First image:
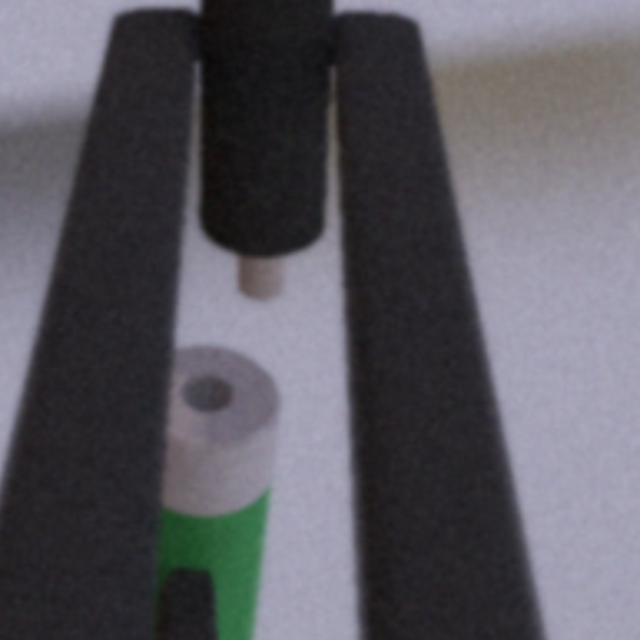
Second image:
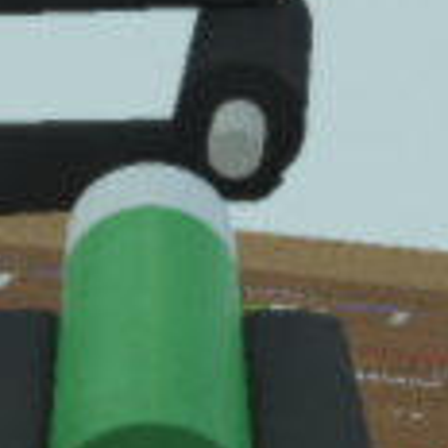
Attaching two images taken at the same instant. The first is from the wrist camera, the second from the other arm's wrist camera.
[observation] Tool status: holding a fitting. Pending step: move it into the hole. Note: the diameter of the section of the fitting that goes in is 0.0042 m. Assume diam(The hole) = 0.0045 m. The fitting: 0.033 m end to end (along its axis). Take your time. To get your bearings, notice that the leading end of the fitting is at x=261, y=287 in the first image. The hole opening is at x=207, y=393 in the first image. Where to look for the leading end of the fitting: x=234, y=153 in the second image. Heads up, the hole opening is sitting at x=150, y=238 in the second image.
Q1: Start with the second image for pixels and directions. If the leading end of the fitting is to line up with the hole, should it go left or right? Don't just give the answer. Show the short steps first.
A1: Tip at x=234, y=153, hole at x=150, y=238
Gap along the axis ≈ 6.2 mm
Pushed straight in, it lands at x=237, y=186
Its miss has a component of 89.0 px right
Scale that way ≈ 13.44 px/mm
Offset = 89.0 / 13.44 = 6.6 mm
Answer: left
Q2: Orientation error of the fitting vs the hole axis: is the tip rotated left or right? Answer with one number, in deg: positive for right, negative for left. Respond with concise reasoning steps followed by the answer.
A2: Tip at x=234, y=153
30 mm back along its center line: x=252, y=40
If it were straight, that would be at x=223, y=19
The difference has a component of 28.5 px right
At about 11.27 px/mm, that's 28.5 / 11.27 = 2.5 mm
Its rear end leans asin(2.5 / 30) = 5° that way, so its tip points left
Answer: -5
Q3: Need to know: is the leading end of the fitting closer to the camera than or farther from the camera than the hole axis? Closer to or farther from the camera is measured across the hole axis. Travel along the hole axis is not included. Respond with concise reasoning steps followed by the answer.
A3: The second image: tip at x=234, y=153, hole at x=150, y=238
The first image: tip at x=261, y=287, hole at x=207, y=393
Let g be the gap along the axis, d the offset away from the second image's camera, and s the offset to the right in the second image
s ≈ 6.6 mm
In the second image it looks 6.5 mm out along the axis: 0.43 g - 0.9 d + 0.04 s = 6.5
In the first image it looks 9.1 mm out along the axis: 0.73 g - 0.03 d + 0.69 s = 9.1
Solving: g = 6.1 mm, d = -4.0 mm
Answer: closer
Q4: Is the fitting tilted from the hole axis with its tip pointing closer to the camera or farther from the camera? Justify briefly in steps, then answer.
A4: Tip at x=234, y=153
30 mm back along its center line: x=252, y=40
If it were straight, that would be at x=223, y=19
The difference has a component of 21.2 px farther from the camera
At about 10.6 px/mm, that's 21.2 / 10.6 = 2.0 mm
Its rear end leans asin(2.0 / 30) = 4° that way, so its tip points closer to the camera
Answer: closer
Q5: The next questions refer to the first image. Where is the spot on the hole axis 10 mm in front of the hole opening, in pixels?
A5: x=215, y=301
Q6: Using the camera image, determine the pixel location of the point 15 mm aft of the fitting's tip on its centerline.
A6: x=263, y=134
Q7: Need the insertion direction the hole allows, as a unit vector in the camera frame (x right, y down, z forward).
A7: [-0.07, 0.86, 0.50]
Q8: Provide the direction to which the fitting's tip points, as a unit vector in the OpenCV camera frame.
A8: [0.00, 0.90, 0.43]
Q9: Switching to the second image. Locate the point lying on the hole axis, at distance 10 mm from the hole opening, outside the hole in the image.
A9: x=150, y=184
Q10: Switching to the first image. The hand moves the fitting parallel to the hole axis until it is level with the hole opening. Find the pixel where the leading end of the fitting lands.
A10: x=255, y=342
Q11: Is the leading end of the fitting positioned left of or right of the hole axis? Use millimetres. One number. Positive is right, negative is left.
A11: 3.6
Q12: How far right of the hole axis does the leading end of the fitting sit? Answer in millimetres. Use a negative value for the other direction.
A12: 3.6
